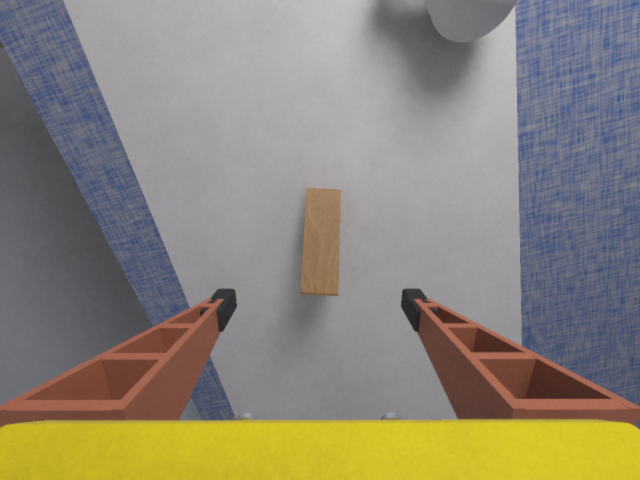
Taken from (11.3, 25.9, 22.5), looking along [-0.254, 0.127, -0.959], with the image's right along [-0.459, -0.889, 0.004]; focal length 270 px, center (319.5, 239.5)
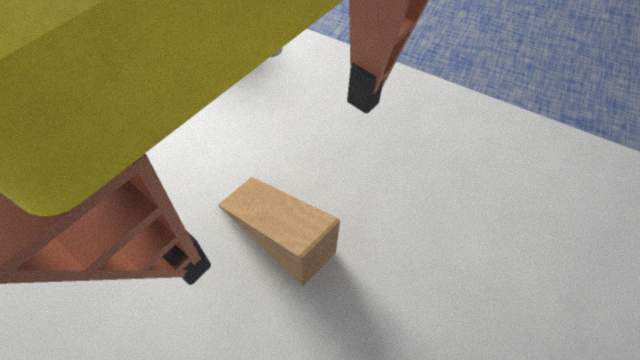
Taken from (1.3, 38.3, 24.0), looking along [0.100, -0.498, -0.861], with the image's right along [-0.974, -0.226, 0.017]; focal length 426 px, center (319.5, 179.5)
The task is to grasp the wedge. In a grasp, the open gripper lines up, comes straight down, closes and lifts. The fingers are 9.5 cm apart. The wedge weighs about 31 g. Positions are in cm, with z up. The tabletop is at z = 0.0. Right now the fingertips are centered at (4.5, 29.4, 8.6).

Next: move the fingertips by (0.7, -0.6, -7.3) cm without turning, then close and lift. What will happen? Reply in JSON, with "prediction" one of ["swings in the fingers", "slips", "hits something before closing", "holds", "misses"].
{"prediction": "holds"}

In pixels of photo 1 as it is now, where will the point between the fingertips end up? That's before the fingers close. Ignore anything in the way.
(321, 245)

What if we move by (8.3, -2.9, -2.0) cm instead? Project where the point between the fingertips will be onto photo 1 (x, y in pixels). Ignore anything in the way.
(296, 140)

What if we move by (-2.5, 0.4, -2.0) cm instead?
(330, 315)

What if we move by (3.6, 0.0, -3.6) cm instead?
(294, 229)

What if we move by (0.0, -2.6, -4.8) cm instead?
(350, 251)

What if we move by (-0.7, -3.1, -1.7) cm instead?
(368, 273)

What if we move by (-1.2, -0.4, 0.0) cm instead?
(335, 311)

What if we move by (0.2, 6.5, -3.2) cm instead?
(237, 312)

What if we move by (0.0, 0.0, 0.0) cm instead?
(318, 297)
